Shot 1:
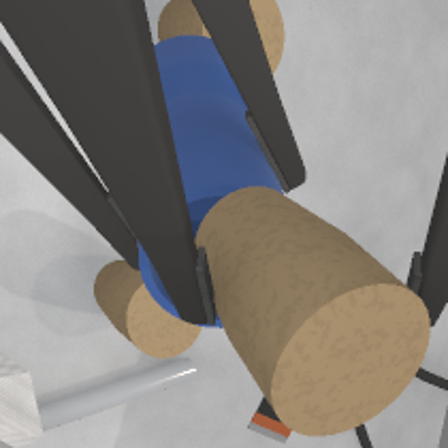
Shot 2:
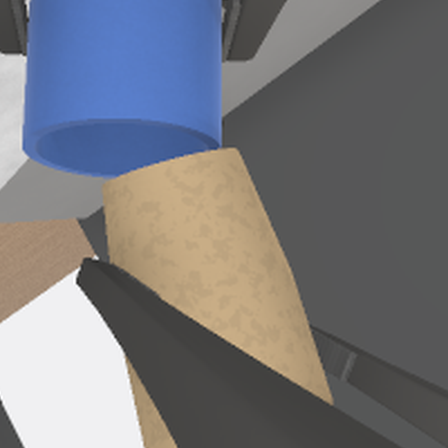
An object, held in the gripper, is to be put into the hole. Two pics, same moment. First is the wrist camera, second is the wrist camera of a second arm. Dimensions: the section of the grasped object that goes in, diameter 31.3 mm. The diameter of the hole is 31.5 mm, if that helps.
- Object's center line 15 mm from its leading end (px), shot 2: (191, 251)
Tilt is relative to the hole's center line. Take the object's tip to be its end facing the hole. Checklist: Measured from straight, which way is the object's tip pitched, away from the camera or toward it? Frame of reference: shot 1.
The tip is pitched 2° toward the camera.
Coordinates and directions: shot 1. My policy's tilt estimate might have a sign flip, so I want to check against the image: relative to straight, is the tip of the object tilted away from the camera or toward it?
The tip is tilted toward the camera.
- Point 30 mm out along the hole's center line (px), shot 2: (117, 318)
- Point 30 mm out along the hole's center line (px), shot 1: (235, 347)
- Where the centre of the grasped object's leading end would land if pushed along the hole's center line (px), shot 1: (245, 232)
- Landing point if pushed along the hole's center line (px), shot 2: (170, 147)
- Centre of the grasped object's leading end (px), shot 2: (169, 169)
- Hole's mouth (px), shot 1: (220, 262)
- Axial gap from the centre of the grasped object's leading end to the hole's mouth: 4.0 mm
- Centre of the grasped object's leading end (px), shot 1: (247, 242)
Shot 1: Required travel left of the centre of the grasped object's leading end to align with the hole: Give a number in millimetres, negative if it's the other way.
6.7
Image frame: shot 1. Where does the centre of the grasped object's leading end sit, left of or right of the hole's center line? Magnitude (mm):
6.7 mm right
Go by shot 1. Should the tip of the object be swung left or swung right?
It should be swung right.
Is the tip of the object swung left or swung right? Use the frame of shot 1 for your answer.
It's swung left.
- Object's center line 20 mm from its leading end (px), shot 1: (290, 291)
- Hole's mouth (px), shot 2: (122, 152)
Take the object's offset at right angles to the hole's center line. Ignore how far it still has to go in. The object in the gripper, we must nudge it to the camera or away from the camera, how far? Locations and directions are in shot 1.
Away from the camera, 6.3 mm.
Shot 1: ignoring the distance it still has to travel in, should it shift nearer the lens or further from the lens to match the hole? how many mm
further from the lens, 6.3 mm
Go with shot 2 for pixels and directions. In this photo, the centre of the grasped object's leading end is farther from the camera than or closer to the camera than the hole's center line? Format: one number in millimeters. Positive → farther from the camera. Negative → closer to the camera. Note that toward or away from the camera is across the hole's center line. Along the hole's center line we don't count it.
-3.3
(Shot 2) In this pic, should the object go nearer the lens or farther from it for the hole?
Farther
